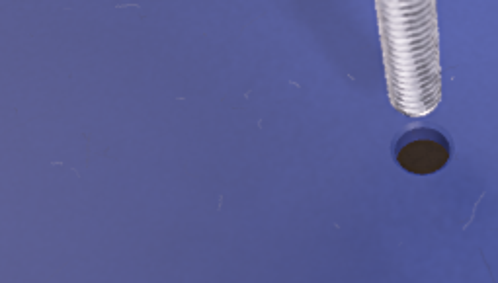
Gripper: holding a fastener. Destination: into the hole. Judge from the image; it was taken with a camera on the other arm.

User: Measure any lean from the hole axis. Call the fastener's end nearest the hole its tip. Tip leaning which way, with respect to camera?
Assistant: Away from the camera.
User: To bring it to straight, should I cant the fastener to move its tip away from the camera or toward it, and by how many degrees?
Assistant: Tip toward the camera, 5°
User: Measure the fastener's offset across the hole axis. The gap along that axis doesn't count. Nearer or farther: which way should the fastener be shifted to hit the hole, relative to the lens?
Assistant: Nearer
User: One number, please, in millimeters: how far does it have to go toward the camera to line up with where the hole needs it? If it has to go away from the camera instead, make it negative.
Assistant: +1 mm
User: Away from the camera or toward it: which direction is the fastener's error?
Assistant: Away from the camera.
